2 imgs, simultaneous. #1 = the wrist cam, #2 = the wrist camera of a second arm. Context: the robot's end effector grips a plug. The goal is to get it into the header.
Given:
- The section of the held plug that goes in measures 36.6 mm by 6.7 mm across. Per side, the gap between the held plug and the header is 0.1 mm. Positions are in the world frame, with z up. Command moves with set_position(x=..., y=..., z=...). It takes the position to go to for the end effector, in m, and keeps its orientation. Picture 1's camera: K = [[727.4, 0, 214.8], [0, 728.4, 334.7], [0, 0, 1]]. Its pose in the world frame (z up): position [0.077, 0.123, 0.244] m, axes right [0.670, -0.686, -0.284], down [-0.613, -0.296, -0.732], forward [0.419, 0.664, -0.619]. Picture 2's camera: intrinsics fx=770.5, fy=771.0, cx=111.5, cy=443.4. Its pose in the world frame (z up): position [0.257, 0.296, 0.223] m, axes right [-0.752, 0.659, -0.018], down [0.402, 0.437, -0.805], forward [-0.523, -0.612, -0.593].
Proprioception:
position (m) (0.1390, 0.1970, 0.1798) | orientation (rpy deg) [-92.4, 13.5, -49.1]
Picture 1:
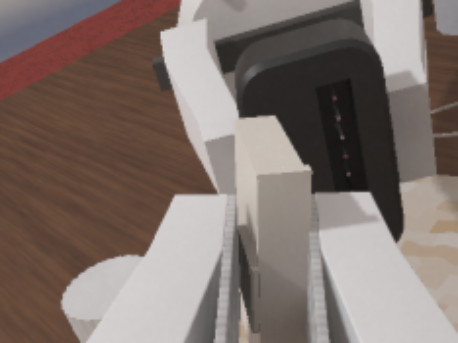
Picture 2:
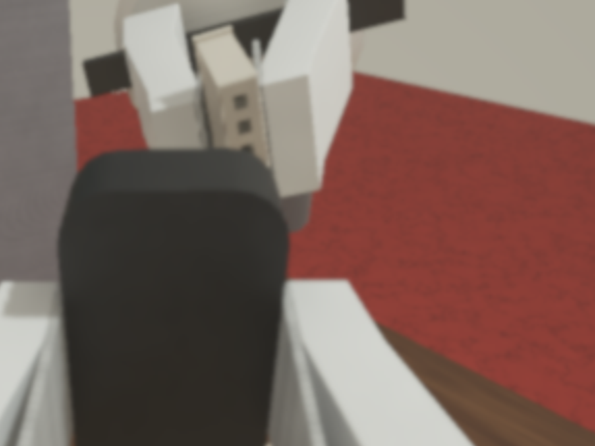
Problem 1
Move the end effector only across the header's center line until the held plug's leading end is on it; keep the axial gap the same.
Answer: set_position(x=0.1519, y=0.1833, z=0.1709)
